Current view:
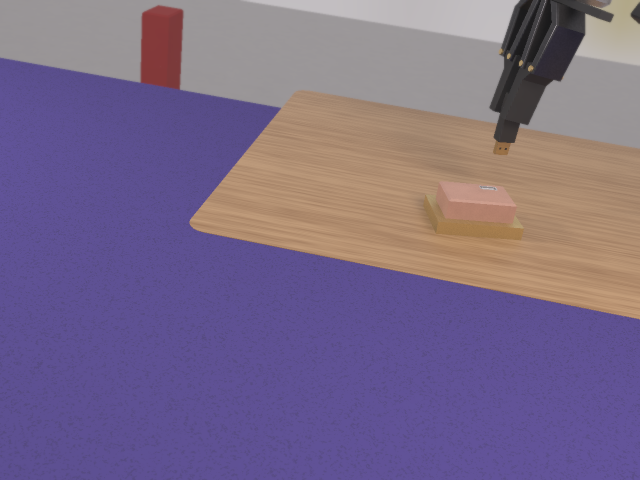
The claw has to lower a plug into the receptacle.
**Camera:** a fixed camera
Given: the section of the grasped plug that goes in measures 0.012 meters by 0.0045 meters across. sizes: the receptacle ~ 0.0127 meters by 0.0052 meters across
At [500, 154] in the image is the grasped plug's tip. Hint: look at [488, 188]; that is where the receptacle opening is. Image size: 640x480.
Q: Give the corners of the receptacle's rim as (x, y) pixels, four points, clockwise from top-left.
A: [479, 186], [494, 187], [496, 189], [481, 188]

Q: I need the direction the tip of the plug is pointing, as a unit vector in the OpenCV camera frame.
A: [-0.16, 0.88, 0.44]

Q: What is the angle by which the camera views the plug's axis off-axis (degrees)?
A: 72°

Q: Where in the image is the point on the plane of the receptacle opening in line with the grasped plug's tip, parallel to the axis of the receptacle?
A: [495, 174]

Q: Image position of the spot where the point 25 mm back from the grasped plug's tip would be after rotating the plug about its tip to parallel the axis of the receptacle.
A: [506, 125]

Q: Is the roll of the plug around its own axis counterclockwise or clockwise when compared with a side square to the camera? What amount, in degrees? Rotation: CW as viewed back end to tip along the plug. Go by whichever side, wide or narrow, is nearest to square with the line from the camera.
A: Hard to tell from this view: probably between 8° counterclockwise and 40° counterclockwise. A closer look or another angle would help.

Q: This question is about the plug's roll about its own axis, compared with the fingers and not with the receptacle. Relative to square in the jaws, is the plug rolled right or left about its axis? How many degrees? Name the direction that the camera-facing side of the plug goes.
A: Can't tell exactly from this view: probably between 11° left and 22° right. A closer look or another angle would help.

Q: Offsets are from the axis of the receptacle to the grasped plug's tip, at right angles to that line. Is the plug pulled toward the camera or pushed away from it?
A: pushed

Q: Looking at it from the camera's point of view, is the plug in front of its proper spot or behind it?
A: behind

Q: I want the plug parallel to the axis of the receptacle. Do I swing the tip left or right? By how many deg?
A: right, 2°

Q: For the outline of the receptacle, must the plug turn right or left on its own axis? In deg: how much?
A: Hard to tell from this view: probably between 17° left and 15° right. I'd look again from closer, or from another side.
